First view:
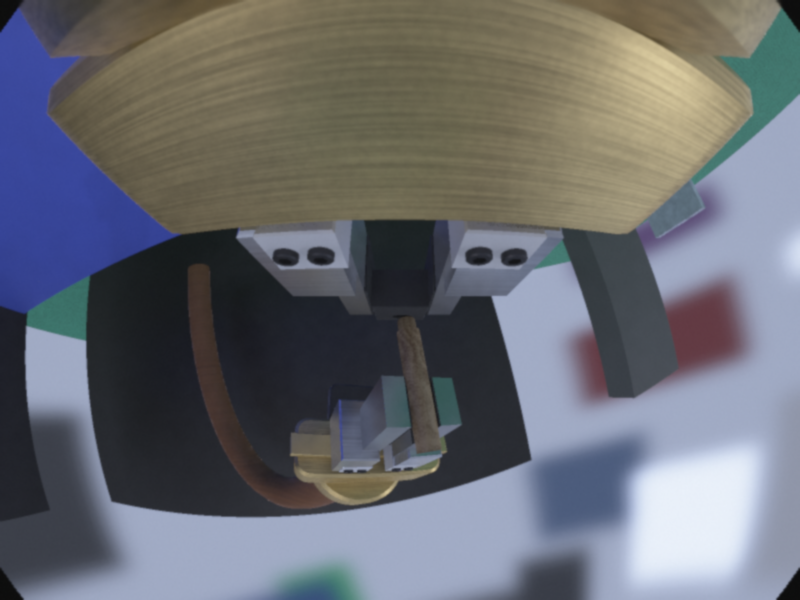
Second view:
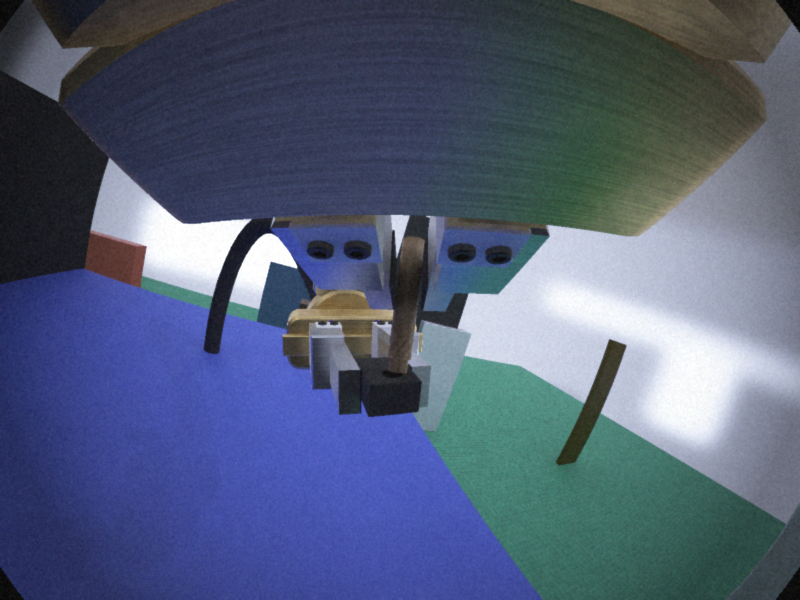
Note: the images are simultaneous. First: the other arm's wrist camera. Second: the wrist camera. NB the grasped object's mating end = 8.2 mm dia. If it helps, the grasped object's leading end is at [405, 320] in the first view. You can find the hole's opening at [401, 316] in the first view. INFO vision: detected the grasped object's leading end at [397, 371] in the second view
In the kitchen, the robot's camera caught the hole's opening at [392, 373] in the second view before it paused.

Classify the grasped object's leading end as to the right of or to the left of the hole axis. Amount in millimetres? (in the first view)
Right, 2 mm
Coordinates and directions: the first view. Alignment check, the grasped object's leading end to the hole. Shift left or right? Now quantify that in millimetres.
Left, 2 mm
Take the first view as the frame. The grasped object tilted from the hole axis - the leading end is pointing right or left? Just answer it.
Left
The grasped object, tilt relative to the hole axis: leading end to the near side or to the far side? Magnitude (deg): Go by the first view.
Far side, 16°
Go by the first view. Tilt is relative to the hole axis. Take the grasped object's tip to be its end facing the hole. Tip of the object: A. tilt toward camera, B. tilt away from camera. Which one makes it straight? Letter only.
A
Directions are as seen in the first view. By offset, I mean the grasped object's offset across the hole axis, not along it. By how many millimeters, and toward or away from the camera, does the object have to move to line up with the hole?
2 mm toward the camera.
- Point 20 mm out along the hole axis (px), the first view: [401, 360]
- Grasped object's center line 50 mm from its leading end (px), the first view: [425, 427]
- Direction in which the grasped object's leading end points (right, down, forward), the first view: [-0.15, -0.86, 0.49]
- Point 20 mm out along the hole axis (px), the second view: [395, 330]
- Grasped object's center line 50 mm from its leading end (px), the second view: [411, 261]
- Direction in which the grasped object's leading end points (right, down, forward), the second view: [-0.13, 0.98, -0.13]
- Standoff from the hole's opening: 1 mm
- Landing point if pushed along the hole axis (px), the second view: [397, 374]
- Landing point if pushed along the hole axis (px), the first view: [405, 317]
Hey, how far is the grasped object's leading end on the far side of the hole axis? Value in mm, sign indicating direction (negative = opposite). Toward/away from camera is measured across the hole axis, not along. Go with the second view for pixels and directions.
-1
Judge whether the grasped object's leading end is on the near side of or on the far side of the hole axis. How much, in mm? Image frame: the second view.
Near side, 1 mm
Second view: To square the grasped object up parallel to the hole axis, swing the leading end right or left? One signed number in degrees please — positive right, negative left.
3
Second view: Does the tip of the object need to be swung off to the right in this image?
Yes.
